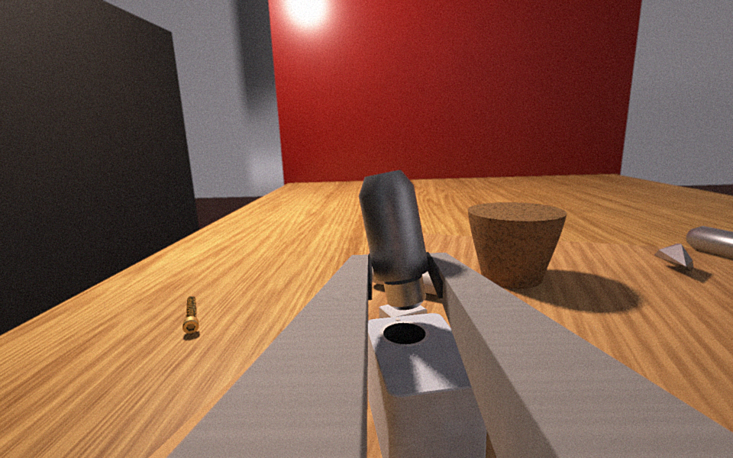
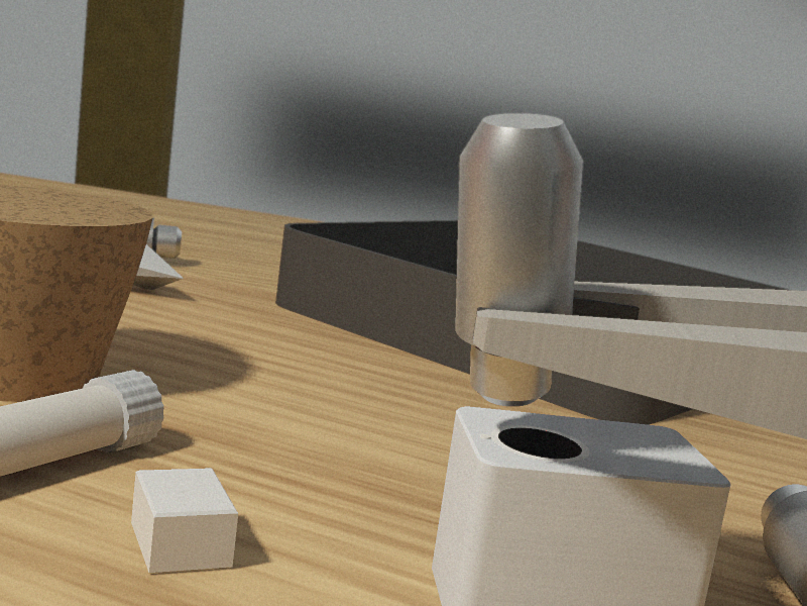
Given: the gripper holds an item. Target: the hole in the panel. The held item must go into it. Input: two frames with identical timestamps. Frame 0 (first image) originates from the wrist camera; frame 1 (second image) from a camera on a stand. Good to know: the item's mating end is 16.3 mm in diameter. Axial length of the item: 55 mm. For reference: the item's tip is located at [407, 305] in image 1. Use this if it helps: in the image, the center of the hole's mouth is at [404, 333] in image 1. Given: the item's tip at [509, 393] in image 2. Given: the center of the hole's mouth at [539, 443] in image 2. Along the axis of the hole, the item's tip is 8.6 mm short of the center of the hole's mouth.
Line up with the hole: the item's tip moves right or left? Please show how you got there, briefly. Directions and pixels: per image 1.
Bottom at [407, 305], hole at [404, 333]
Gap along the axis ≈ 8.6 mm
Pushed straight in, it lands at [407, 323]
Its miss has a component of 3.6 px right
Scale that way ≈ 2.44 px/mm
Offset = 3.6 / 2.44 = 1.5 mm
Answer: Left
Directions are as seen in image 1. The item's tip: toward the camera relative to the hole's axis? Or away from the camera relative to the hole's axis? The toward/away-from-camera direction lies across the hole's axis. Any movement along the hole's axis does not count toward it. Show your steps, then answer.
Image 1: bottom at [407, 305], hole at [404, 333]
Image 2: bottom at [509, 393], hole at [539, 443]
Let g be the gap along the axis, d the offset away from image 1's camera, and s the offset to the right in image 1
s ≈ 1.5 mm
In image 1 it looks 11.2 mm out along the axis: 0.87 g + 0.49 d = 11.2
In image 2 it looks -7.6 mm across the axis (right is positive): -1.0 d - 0.04 s = -7.6
Solving: g = 8.6 mm, d = 7.5 mm
Answer: Away
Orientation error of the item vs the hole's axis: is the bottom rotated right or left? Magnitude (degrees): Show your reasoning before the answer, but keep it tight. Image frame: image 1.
Bottom at [407, 305]
50 mm back along its center line: [385, 186]
If it were straight, that would be at [406, 185]
The difference has a component of 21.9 px left
At about 2.55 px/mm, that's 21.9 / 2.55 = 8.6 mm
Its upper end leans asin(8.6 / 50) = 10° that way, so its bottom points right
Answer: Right, 10 deg
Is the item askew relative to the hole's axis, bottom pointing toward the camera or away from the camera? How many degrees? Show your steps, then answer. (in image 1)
If it were straight, the item would be seen about 64° from end-on
It's seen about 71° from end-on
Its upper end leans 71 - 64 = 7° away from the camera, so its bottom points toward the camera
Answer: Toward, 7 deg
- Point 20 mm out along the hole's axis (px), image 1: [403, 286]
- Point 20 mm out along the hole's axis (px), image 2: [556, 348]
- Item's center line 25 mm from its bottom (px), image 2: [515, 277]
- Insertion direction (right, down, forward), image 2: [-0.14, 0.97, 0.21]
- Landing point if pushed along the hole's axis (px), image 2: [503, 434]
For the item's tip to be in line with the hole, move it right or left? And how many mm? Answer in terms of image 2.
Right, 7.6 mm
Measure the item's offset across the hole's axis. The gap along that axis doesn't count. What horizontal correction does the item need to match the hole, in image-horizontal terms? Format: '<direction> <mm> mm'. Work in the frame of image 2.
right 7.6 mm
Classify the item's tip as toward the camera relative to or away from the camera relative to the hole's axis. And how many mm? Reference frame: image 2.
Away, 1.3 mm
